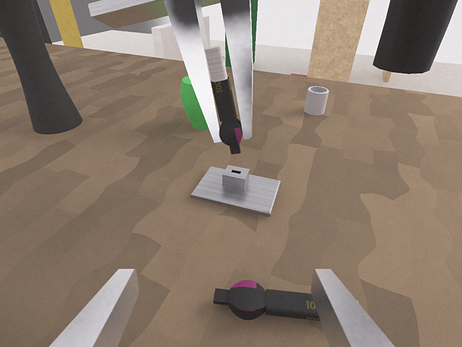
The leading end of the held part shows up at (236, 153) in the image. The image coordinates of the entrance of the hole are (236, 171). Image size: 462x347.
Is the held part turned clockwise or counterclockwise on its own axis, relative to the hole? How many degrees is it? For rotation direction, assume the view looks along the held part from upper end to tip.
Hard to tell from this view: probably between 13 deg clockwise and 31 deg counterclockwise. I'd look again from closer, or from another side.
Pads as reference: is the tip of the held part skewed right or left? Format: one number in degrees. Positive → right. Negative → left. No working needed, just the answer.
0
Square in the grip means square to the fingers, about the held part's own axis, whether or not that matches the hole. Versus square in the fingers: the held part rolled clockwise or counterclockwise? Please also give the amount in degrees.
Hard to tell from this view: somewhere between 20 deg clockwise and 24 deg counterclockwise. A closer look or another angle would help.
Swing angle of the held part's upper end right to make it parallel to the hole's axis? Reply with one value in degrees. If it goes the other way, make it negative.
12
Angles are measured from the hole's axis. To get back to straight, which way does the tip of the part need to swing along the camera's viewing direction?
Away from the camera
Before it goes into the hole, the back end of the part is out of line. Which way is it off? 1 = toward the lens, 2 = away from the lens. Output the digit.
2
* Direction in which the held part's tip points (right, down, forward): [0.20, 0.83, 0.52]
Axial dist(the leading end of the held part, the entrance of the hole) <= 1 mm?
No
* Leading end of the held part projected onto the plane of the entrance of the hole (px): (235, 171)
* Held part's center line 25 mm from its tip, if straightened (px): (237, 108)
